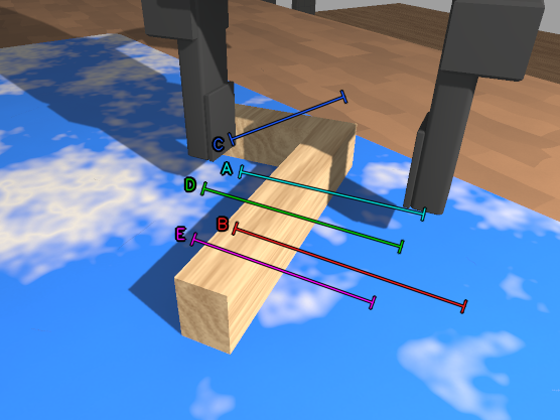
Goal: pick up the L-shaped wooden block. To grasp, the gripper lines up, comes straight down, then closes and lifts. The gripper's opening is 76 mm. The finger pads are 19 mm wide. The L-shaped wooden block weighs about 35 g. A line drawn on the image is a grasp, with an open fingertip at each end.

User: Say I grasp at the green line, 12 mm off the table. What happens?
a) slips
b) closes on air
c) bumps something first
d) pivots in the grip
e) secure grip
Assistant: e
